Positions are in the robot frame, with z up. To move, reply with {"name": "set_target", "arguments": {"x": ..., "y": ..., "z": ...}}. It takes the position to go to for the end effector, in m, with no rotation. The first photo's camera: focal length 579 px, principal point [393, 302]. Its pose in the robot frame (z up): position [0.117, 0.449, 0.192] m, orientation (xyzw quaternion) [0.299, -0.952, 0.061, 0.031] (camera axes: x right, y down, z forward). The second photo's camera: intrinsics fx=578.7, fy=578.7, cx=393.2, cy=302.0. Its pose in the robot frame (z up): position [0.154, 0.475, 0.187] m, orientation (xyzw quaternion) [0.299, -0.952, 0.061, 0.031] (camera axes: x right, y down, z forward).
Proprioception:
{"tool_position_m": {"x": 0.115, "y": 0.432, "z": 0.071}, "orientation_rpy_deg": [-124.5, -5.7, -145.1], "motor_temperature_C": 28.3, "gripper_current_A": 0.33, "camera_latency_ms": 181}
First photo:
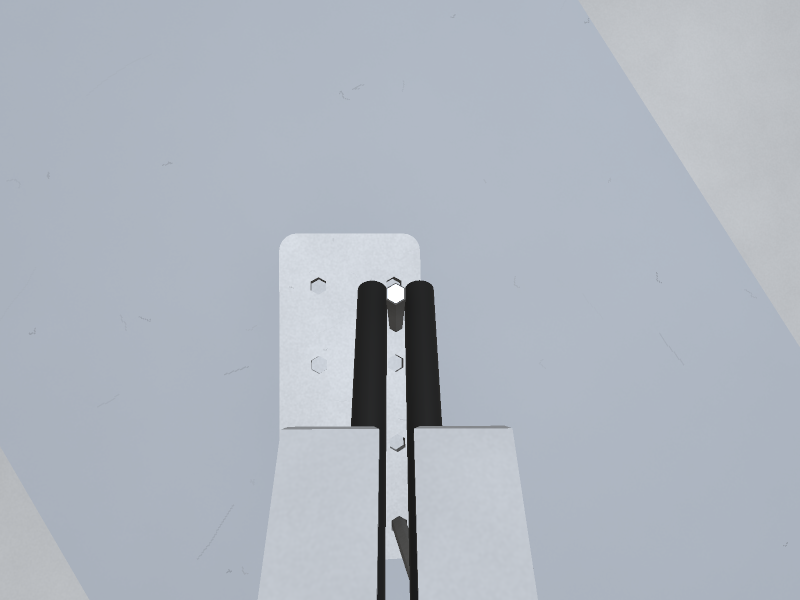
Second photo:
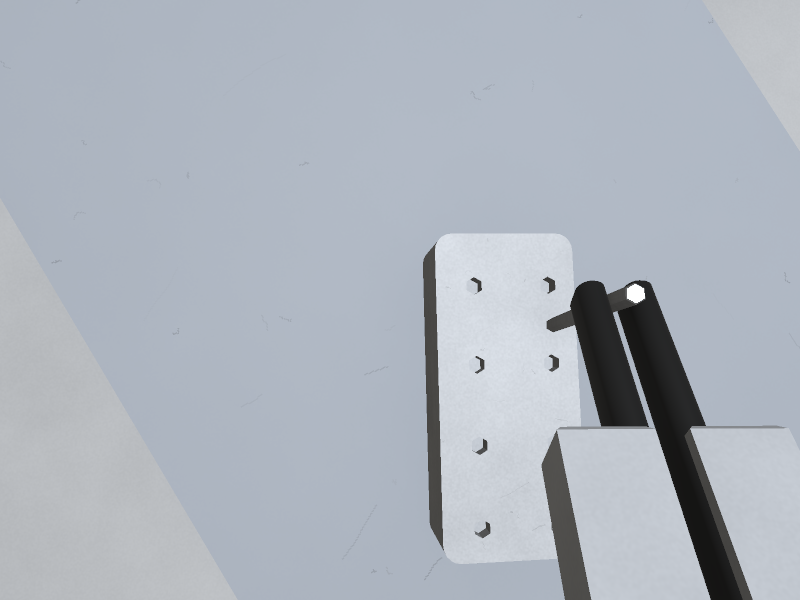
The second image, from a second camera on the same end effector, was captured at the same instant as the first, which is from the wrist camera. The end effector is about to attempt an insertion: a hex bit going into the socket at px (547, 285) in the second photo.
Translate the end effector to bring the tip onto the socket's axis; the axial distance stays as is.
{"name": "set_target", "arguments": {"x": 0.122, "y": 0.422, "z": 0.071}}
